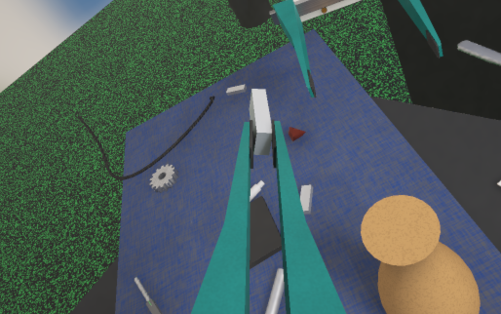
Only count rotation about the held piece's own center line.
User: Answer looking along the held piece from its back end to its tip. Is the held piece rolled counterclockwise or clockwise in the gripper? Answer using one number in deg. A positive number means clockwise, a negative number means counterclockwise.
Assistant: 8
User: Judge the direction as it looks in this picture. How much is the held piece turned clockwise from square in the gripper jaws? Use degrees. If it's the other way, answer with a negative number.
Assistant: 8
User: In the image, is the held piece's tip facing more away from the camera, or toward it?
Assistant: away
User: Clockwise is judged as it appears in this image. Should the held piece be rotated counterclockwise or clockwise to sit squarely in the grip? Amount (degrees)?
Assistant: counterclockwise, 8 degrees
